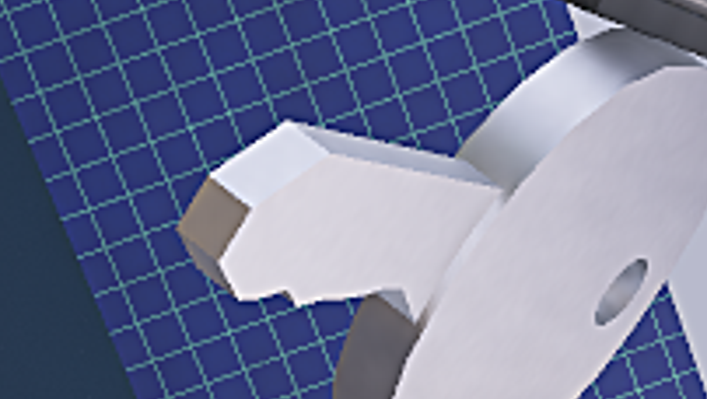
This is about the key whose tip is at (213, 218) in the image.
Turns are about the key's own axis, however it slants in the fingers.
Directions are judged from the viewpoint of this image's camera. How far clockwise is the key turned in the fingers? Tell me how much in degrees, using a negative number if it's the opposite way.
+12
